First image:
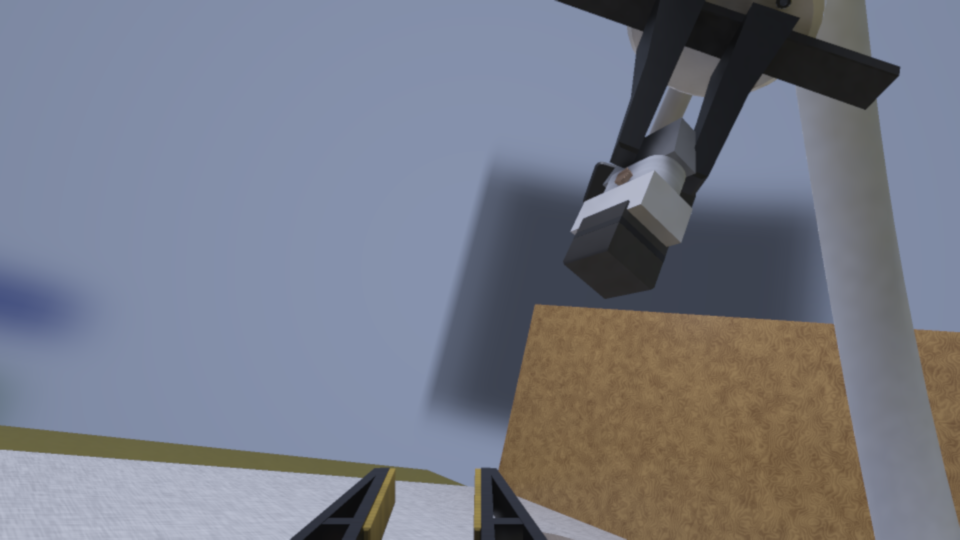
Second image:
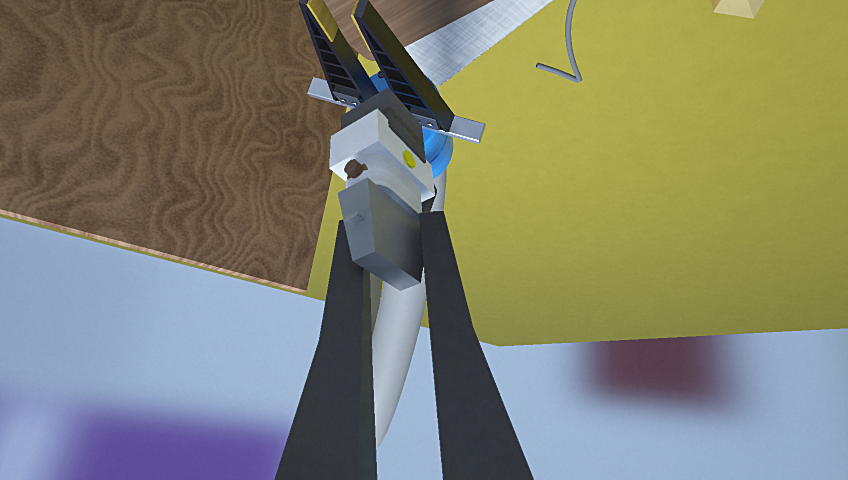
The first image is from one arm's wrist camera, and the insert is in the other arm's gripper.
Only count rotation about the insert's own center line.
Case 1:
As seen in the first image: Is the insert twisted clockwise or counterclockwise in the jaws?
clockwise
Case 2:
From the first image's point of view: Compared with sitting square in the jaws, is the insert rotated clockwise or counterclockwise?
clockwise
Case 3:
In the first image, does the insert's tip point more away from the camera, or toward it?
toward
